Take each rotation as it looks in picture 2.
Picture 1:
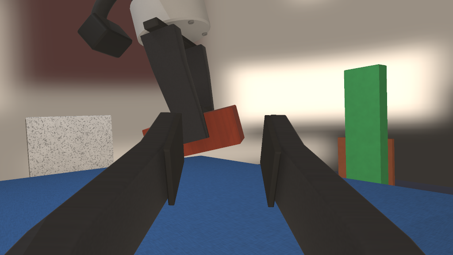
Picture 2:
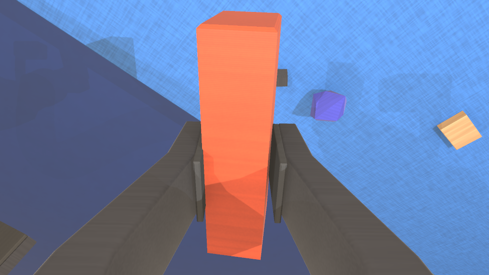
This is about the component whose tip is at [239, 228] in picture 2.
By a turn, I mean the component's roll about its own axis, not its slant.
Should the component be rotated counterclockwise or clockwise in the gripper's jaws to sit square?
counterclockwise
